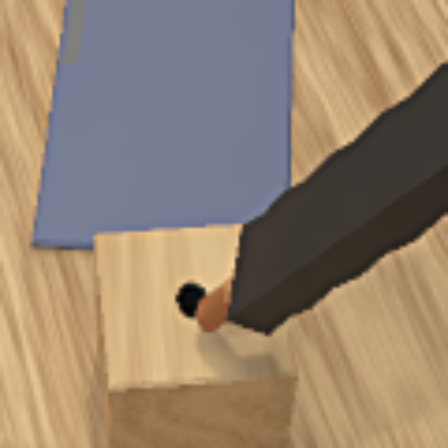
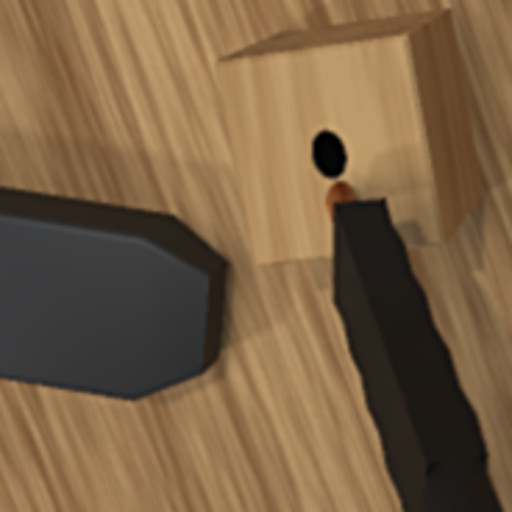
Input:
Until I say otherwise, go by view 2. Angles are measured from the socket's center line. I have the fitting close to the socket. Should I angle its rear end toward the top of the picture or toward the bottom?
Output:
Top
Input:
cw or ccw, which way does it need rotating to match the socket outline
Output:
ccw
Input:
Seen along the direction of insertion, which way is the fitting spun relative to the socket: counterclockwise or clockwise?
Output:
It's spun clockwise.
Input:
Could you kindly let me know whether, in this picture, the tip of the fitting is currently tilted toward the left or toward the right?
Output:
The tip is tilted toward the left.
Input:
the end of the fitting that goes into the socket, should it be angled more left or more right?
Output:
right
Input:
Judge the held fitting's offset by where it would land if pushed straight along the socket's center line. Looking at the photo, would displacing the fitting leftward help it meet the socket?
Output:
Yes
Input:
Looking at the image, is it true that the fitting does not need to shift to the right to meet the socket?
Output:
Yes
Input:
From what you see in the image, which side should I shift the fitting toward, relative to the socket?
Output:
The left
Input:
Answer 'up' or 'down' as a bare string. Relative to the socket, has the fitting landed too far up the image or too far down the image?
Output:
down
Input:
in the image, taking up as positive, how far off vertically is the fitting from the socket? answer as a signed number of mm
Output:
-3.2 mm
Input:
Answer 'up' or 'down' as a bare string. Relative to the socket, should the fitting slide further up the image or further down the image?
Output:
up
